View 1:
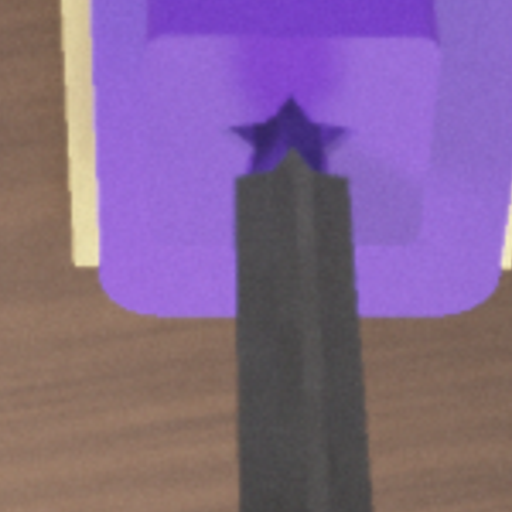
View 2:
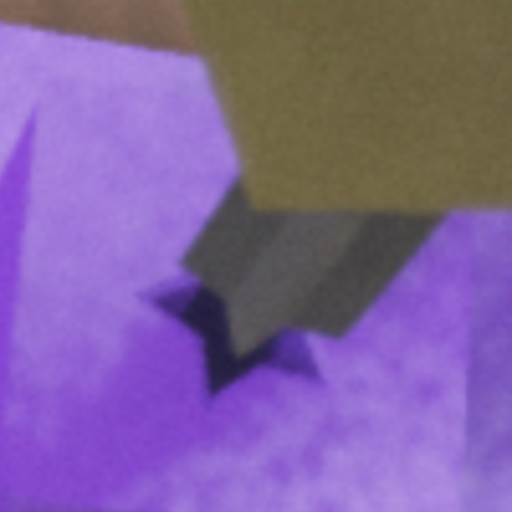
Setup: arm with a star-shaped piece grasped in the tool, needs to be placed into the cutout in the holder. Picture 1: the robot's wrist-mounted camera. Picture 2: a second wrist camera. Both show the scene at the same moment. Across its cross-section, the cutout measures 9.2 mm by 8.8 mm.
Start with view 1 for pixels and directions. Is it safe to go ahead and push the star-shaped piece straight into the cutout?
Yes. It's lined up and straight, so guide it straight in.
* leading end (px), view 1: (290, 189)
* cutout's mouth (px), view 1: (288, 146)
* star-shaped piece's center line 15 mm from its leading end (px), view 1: (297, 343)
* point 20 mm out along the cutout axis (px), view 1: (297, 347)
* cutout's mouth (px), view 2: (250, 310)
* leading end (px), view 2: (270, 278)
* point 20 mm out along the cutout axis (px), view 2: (361, 162)
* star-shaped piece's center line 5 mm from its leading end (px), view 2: (297, 242)
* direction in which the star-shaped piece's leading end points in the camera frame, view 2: [-0.40, 0.34, 0.85]
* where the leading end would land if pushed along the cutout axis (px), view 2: (246, 310)
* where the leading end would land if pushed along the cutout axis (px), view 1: (288, 144)
